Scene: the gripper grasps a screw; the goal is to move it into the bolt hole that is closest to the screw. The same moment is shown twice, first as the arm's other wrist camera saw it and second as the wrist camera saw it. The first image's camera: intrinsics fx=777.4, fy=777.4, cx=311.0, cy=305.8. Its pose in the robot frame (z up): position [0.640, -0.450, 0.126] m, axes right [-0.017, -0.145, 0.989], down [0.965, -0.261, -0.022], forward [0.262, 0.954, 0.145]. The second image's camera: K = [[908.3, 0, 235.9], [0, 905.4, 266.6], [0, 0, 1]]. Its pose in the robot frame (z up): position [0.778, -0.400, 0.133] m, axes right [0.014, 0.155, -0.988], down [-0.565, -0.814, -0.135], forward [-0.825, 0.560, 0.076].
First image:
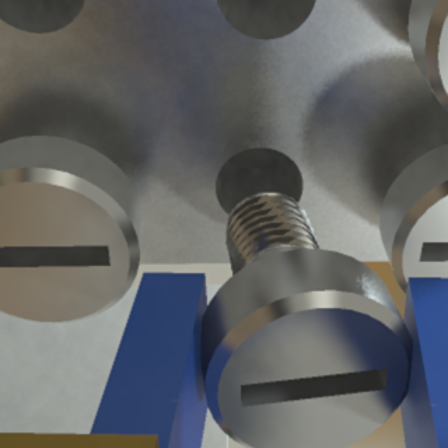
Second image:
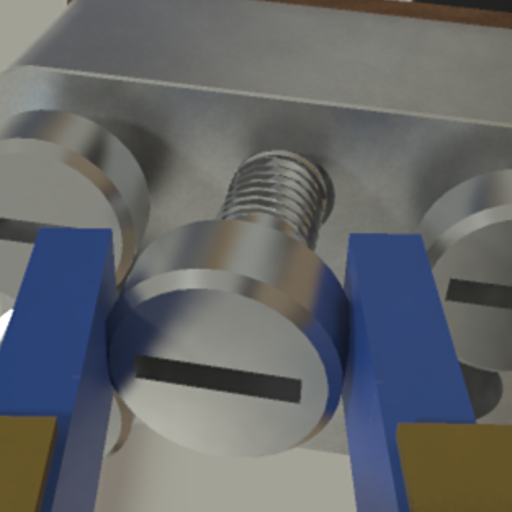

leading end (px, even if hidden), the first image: (266,227)
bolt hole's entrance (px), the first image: (259,187)
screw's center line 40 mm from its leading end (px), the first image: (307,361)
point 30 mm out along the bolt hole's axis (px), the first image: (273,280)
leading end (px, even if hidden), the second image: (279,190)
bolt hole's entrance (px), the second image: (285,195)
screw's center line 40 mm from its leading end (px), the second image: (226,348)
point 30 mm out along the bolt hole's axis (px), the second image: (266,293)
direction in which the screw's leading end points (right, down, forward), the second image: [0.21, -0.57, 0.80]
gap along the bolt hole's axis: 7 mm
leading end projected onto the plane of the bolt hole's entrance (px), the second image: (283,171)
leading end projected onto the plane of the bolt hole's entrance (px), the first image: (263,208)
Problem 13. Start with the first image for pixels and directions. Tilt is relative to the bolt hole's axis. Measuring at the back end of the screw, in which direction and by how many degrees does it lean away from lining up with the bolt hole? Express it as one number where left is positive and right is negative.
-4°
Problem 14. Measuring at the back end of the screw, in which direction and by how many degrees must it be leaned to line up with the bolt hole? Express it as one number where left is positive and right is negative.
+4°
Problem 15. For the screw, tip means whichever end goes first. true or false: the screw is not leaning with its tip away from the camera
false
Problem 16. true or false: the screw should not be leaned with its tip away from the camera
true
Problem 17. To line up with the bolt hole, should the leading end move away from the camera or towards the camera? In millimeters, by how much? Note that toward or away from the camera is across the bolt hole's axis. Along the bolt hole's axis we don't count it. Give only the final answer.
towards, 5 mm
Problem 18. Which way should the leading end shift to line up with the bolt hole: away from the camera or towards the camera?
towards
